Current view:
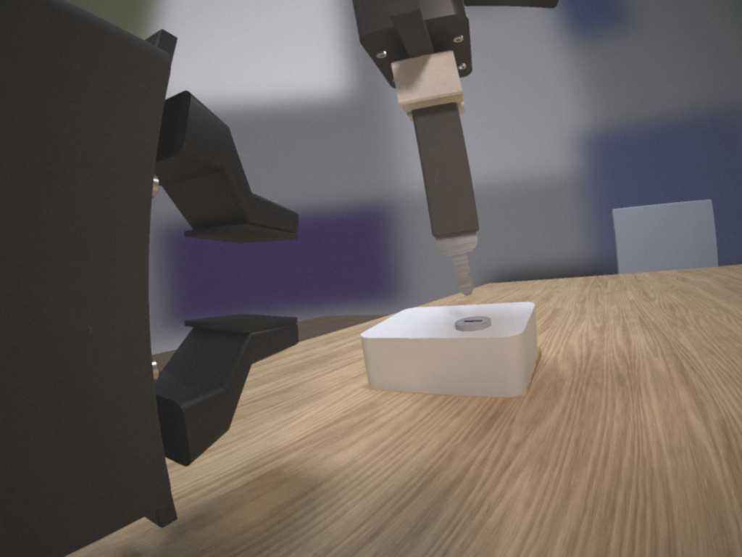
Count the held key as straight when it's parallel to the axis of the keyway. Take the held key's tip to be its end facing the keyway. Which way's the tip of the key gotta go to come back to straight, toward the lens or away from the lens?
Away
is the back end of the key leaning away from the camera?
yes
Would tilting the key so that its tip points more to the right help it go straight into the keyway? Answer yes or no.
no
